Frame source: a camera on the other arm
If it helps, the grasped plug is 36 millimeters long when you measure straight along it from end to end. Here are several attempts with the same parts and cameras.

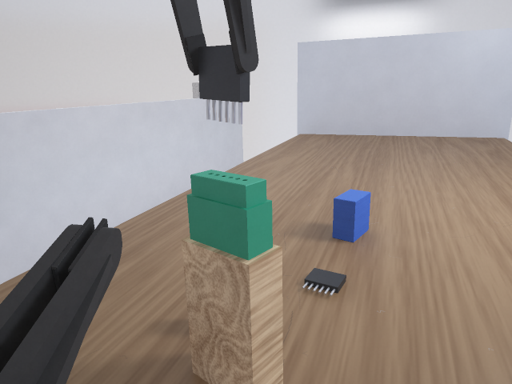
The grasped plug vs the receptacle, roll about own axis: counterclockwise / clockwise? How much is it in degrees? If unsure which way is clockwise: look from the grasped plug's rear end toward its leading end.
5 deg clockwise

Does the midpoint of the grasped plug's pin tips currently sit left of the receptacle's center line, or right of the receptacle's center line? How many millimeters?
0.2 mm left

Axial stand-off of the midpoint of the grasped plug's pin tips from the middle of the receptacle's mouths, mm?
28.9 mm

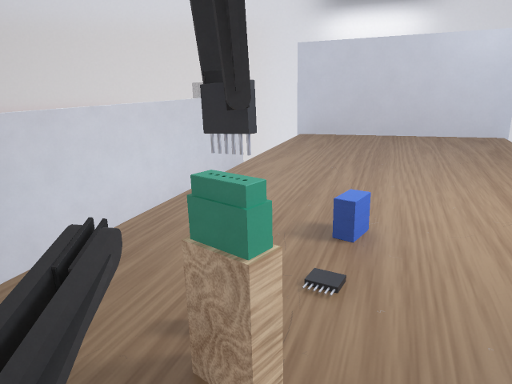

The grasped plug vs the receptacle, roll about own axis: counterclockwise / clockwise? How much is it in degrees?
1 deg counterclockwise

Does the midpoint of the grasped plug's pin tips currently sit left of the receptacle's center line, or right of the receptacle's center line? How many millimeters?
2.4 mm right

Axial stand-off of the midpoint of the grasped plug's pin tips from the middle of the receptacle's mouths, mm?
12.5 mm

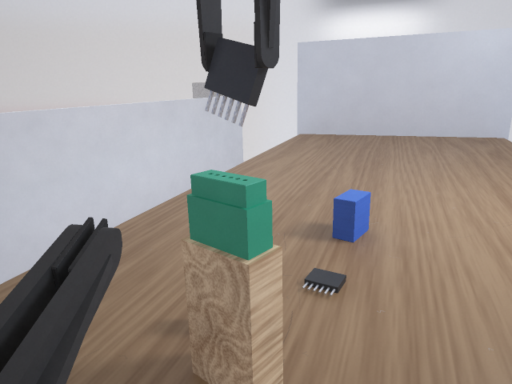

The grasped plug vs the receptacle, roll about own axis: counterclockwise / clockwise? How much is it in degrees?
2 deg clockwise

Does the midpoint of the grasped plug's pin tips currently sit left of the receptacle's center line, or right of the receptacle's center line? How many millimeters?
0.6 mm left

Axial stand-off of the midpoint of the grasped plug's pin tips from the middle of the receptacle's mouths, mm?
31.1 mm

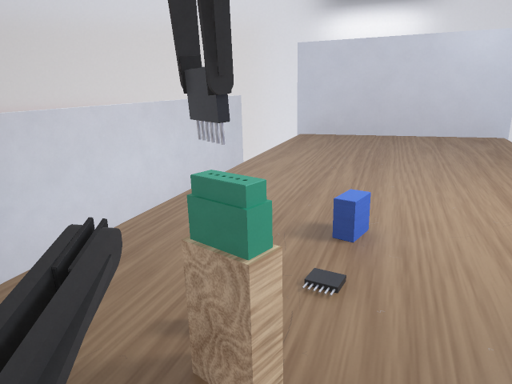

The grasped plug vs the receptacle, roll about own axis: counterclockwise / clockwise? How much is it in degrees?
16 deg clockwise

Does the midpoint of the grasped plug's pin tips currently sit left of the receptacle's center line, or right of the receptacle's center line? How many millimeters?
7.1 mm left

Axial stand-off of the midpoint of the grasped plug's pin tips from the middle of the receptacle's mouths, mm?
19.5 mm

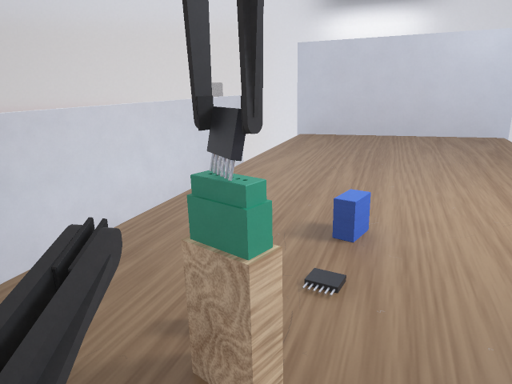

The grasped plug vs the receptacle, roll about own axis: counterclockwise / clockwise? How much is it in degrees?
21 deg clockwise

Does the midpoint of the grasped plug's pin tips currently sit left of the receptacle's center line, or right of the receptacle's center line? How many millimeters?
3.6 mm left

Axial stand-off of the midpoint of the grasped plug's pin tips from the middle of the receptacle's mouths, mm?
0.4 mm
